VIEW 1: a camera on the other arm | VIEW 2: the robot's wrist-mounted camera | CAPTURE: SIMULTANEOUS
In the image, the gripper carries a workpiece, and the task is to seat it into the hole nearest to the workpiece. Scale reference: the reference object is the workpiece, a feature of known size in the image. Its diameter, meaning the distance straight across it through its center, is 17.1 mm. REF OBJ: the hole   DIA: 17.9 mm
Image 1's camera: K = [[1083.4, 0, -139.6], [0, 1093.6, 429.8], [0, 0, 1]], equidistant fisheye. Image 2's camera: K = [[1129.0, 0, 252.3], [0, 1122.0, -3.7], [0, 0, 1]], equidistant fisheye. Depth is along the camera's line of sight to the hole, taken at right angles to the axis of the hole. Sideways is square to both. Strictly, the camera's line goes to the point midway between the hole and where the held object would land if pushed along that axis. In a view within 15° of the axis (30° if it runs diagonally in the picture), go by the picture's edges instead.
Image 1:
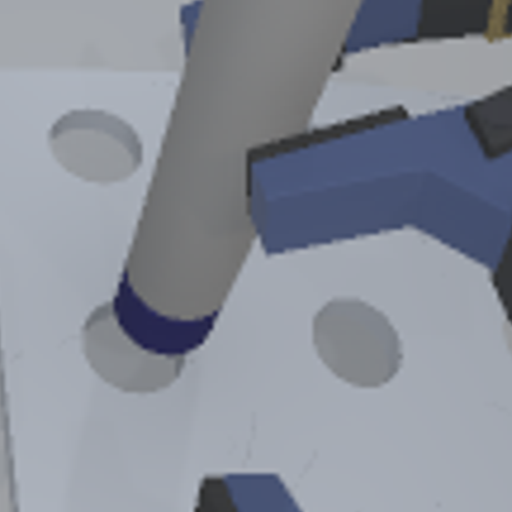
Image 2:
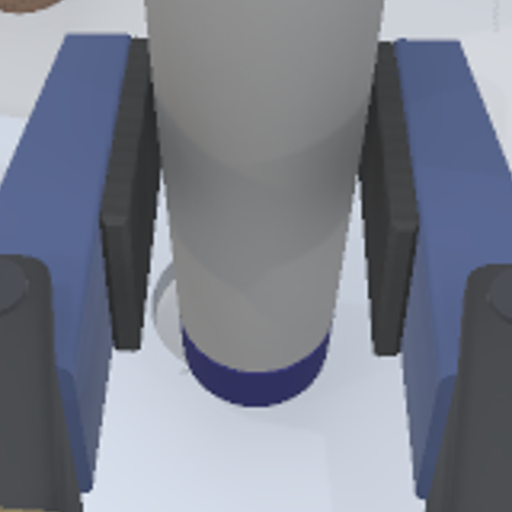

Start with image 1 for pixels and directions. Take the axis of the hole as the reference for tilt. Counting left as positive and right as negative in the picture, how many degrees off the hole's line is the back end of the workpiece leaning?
2°

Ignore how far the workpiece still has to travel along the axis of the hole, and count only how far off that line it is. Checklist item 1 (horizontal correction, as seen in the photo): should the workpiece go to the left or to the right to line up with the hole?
Left

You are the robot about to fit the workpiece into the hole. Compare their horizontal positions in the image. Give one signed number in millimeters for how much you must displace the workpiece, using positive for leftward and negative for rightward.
+2.0 mm

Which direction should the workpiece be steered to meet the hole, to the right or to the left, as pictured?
It should be steered to the left.

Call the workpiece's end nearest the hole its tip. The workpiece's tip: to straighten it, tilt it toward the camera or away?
Toward, by 2°.

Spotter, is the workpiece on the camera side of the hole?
No

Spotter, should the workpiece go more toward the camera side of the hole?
Yes
